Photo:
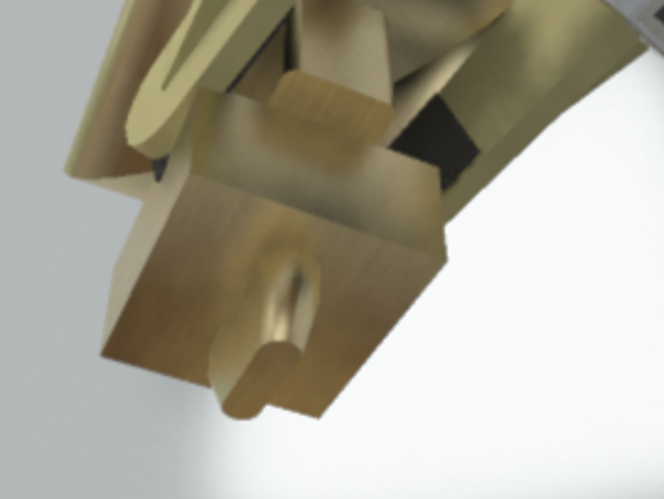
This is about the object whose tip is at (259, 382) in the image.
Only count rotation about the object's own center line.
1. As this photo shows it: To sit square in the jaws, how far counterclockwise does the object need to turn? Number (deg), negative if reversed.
-16.4

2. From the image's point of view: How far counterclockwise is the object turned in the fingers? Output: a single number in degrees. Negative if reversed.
16.4

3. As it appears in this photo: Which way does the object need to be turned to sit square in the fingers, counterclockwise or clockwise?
Clockwise
